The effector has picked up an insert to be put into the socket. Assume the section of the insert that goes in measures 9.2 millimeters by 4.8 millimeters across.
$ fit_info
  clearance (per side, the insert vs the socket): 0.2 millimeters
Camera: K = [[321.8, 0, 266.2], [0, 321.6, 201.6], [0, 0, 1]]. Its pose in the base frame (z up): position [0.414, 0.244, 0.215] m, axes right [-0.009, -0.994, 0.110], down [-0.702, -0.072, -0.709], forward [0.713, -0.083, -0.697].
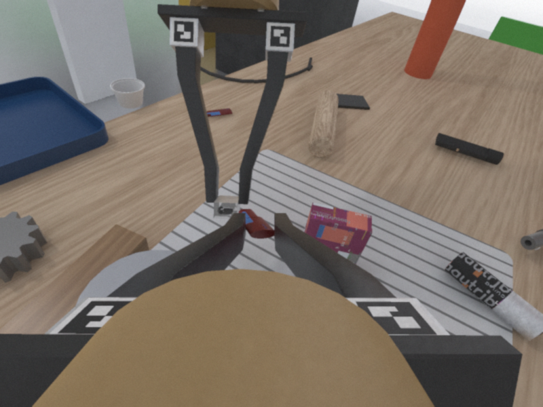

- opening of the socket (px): (225,210)
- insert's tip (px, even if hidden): (245,212)
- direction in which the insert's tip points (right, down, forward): [-0.25, -0.20, 0.95]
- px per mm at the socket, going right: 1.6
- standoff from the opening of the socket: 2.0 mm
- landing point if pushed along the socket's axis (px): (245,211)

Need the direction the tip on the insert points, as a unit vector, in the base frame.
[0.82, 0.19, -0.54]

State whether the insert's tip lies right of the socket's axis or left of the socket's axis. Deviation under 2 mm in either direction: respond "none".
right

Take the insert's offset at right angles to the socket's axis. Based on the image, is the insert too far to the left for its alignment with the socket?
No

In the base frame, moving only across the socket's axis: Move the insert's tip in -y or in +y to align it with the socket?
+y

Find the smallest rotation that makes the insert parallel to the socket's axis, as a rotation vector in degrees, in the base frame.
[-8, -1, -12]

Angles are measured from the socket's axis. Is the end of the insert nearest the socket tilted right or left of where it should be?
left

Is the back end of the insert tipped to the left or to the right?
right

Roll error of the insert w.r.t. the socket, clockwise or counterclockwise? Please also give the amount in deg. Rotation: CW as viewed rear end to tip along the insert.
3° counterclockwise
